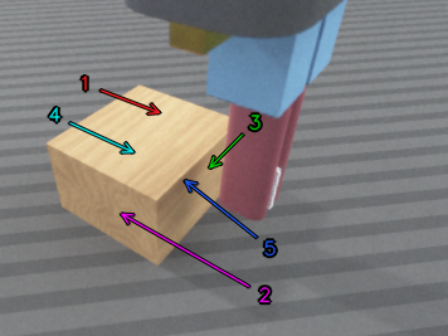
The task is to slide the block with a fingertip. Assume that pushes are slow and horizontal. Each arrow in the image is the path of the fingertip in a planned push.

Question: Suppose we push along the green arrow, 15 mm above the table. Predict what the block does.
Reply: It slides, and turns clockwise by about 15° (seen from above).
